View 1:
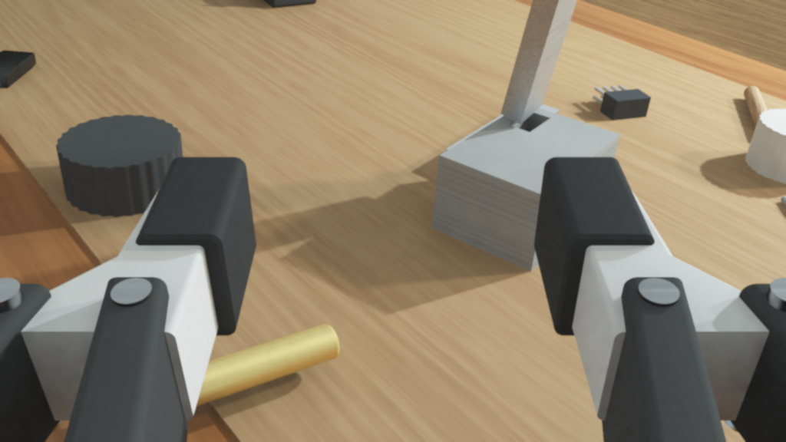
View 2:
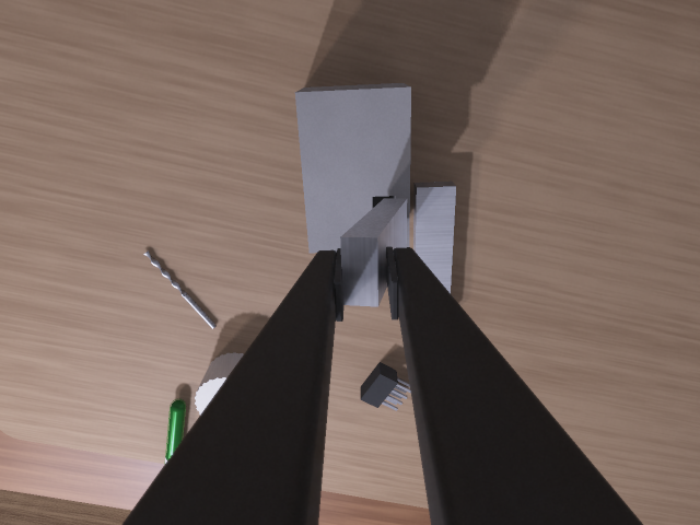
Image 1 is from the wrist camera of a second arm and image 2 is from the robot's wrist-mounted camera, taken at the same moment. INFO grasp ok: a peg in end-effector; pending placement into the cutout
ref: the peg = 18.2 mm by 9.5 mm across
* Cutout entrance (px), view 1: (529, 121)
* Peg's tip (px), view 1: (521, 109)
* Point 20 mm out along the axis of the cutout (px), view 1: (537, 75)
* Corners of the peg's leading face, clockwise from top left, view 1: (500, 113), (523, 94), (542, 104), (520, 124)
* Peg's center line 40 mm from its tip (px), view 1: (547, 24)
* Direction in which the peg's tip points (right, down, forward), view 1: [-0.12, 0.69, 0.72]
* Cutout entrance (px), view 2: (384, 217)
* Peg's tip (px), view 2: (395, 220)
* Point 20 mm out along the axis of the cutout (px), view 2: (387, 234)
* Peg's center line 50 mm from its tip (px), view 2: (376, 248)
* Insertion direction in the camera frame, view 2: [0.02, -0.41, 0.91]
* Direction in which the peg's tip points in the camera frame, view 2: [0.22, -0.26, 0.94]
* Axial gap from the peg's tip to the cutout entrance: 4.0 mm
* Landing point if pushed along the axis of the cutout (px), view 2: (394, 217)
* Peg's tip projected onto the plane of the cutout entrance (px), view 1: (520, 118)
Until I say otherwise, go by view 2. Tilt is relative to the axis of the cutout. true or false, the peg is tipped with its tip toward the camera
false
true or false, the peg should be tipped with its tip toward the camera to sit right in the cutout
true
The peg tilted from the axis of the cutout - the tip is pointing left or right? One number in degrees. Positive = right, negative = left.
9
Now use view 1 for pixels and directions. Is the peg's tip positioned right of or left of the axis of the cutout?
Left
